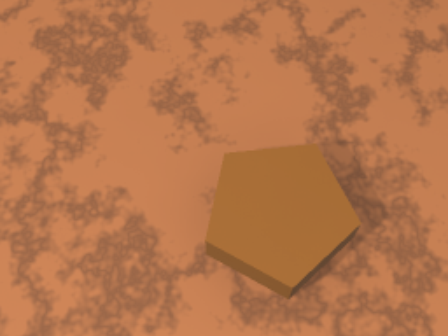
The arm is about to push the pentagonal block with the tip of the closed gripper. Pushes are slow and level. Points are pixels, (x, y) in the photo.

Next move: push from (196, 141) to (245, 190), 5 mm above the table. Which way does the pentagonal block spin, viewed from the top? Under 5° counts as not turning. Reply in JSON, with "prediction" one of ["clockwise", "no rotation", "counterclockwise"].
{"prediction": "no rotation"}
